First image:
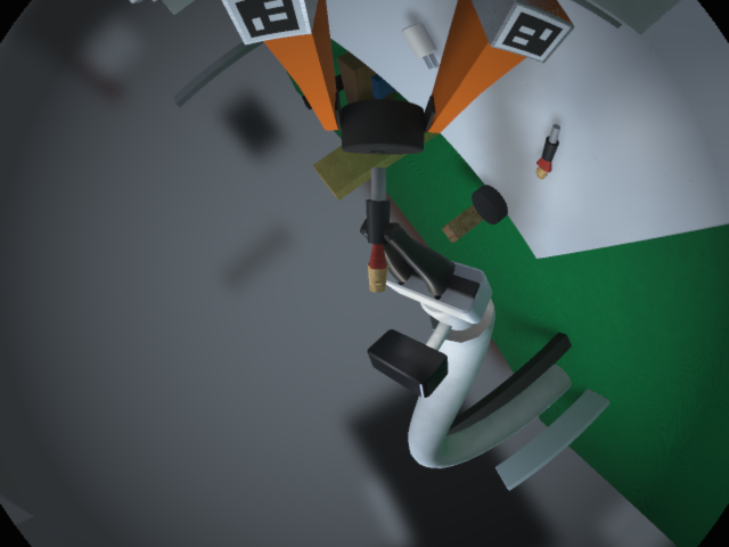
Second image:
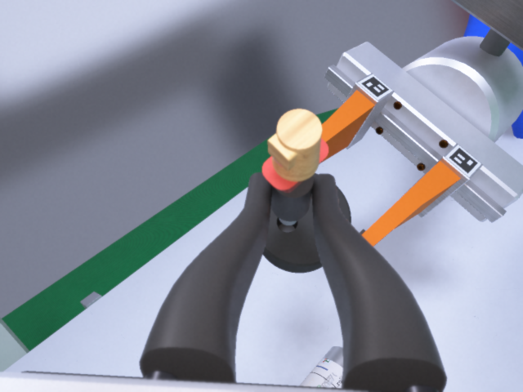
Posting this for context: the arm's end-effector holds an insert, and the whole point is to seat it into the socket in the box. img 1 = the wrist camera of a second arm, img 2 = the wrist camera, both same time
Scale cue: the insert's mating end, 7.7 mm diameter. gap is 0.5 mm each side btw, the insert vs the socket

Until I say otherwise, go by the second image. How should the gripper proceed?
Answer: It's lined up and straight, so slide it straight in.
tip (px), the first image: (378, 167)
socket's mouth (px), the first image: (378, 151)
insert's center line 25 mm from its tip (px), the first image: (378, 212)
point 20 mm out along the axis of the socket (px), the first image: (377, 188)
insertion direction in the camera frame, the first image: [0.00, -0.94, -0.35]
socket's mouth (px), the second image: (287, 222)
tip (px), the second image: (288, 216)
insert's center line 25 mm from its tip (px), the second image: (291, 196)
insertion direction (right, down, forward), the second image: [0.03, 0.31, 0.95]
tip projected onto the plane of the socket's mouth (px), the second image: (287, 222)
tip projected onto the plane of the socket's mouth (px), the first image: (378, 151)
